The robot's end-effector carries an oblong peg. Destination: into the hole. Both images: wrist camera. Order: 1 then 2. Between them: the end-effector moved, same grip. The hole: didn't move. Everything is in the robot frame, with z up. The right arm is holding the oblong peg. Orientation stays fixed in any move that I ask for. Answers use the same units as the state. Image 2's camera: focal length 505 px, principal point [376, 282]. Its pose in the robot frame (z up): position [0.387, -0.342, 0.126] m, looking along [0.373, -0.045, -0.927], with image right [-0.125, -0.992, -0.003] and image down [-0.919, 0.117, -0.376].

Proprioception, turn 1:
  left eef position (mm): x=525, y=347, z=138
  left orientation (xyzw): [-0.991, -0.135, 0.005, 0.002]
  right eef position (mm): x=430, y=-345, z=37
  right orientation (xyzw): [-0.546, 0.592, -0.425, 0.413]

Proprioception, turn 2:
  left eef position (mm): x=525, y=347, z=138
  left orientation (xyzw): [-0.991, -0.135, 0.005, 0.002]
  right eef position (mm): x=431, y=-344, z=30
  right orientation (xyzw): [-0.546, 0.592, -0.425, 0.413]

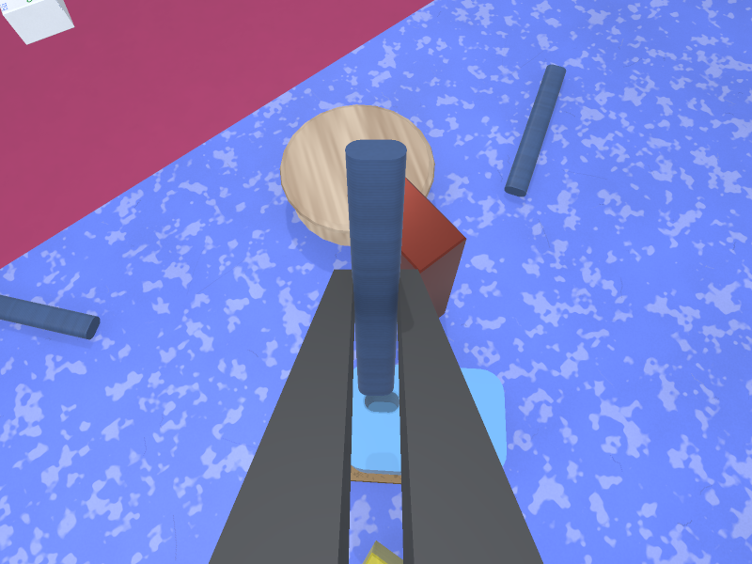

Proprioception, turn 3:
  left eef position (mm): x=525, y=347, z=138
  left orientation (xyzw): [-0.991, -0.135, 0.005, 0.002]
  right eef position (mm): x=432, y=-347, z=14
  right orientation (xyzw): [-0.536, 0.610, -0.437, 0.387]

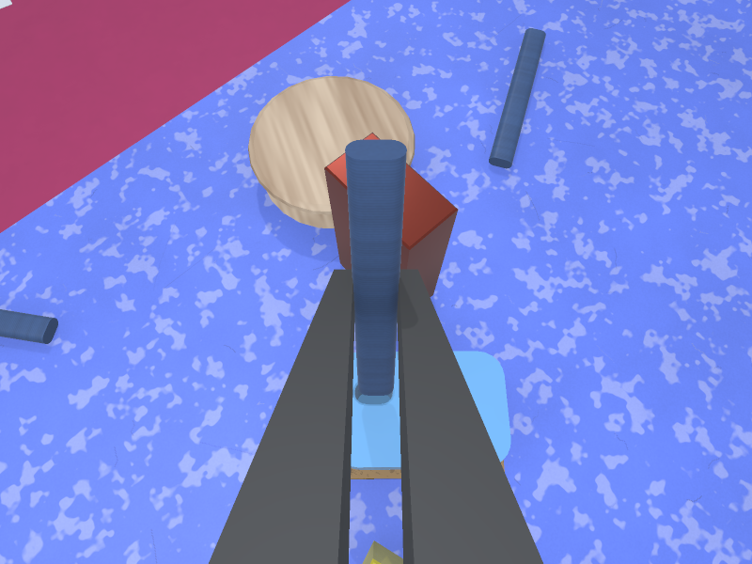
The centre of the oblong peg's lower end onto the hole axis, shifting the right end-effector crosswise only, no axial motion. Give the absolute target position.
x=432, y=-346, z=14
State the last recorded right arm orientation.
[-0.536, 0.610, -0.437, 0.387]
